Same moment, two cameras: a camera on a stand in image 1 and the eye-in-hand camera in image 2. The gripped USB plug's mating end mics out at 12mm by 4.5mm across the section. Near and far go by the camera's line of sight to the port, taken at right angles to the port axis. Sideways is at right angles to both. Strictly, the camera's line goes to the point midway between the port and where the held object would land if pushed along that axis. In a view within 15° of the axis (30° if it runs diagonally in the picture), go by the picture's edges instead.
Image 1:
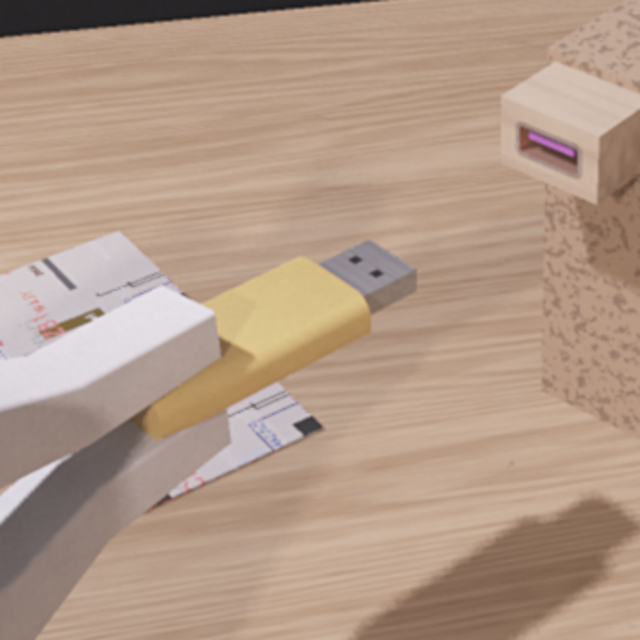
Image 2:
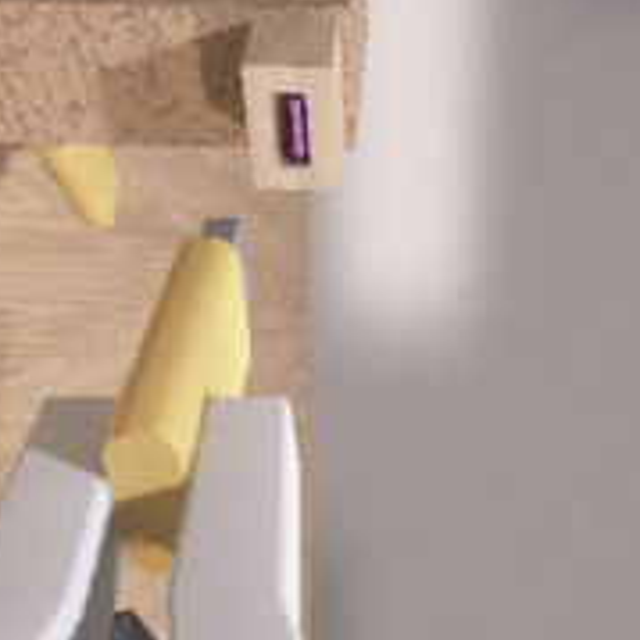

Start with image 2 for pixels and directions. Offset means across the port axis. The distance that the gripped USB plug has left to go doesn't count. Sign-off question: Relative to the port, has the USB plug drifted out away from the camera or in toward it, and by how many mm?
In toward the camera, 1.4 mm

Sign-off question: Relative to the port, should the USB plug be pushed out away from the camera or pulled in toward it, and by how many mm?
Out away from the camera, 1.4 mm

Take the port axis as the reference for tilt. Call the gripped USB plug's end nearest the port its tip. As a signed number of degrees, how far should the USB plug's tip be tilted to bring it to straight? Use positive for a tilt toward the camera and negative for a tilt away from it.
+8.4°

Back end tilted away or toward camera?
toward

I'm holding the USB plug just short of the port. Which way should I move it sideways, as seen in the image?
Right.

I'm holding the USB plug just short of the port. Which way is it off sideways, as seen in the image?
Left.

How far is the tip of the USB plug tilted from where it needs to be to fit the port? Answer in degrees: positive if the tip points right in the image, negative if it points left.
+1.9°

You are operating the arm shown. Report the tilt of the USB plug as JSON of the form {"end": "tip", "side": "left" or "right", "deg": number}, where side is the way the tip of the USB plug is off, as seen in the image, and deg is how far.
{"end": "tip", "side": "right", "deg": 1.9}

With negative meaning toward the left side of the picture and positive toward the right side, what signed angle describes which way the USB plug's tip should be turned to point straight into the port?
-1.9°
